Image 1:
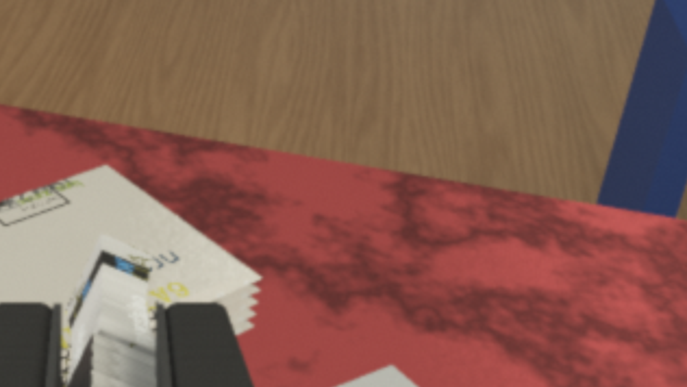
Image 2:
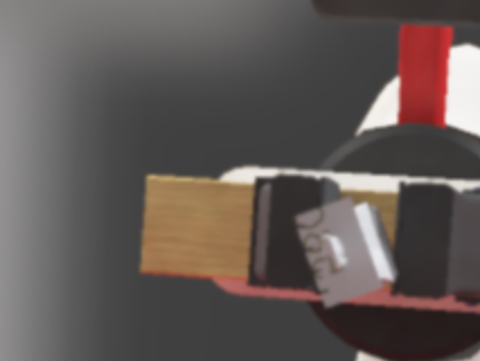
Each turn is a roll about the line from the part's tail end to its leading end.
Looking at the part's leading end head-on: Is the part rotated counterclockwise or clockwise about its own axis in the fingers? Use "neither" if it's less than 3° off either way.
counterclockwise
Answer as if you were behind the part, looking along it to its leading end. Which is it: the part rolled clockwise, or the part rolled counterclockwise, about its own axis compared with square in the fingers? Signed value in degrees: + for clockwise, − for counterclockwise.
23.9
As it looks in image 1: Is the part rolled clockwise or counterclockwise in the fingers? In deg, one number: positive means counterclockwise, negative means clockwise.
-23.9
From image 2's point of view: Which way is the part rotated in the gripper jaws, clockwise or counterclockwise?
counterclockwise
